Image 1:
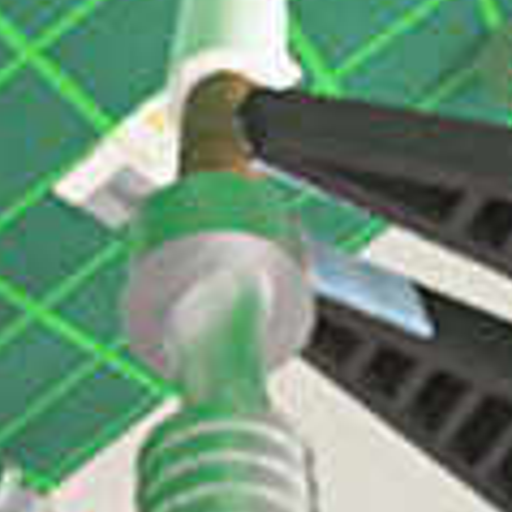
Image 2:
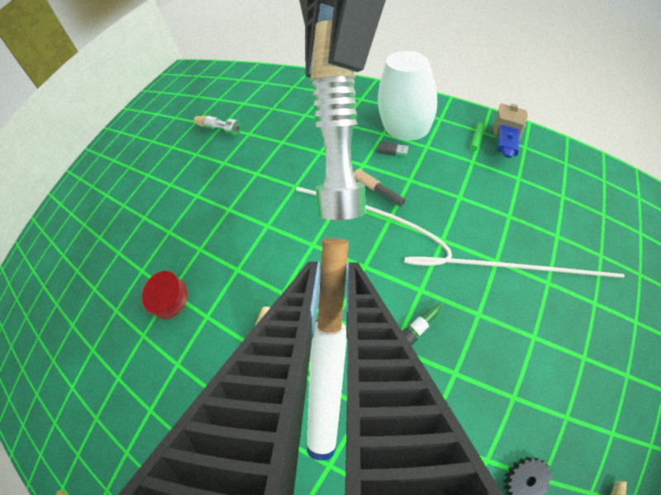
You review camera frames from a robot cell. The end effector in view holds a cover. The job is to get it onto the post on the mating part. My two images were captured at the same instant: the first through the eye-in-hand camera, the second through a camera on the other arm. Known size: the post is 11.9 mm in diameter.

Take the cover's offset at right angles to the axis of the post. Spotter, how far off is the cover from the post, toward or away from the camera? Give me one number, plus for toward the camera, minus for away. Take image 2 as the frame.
-1.1 mm
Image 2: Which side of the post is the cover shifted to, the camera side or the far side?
The far side, 1.1 mm.
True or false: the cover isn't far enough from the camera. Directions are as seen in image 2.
False
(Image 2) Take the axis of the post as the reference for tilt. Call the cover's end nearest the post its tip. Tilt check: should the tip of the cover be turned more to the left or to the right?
left
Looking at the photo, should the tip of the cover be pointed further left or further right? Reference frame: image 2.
It should be pointed further left.
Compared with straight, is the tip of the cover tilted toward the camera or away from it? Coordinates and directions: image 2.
The tip is tilted 8° away from the camera.
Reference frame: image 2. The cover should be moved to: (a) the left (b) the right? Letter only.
a
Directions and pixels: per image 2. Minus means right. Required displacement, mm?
2.0 mm
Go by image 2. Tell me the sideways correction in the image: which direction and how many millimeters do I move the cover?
Left, 2.0 mm
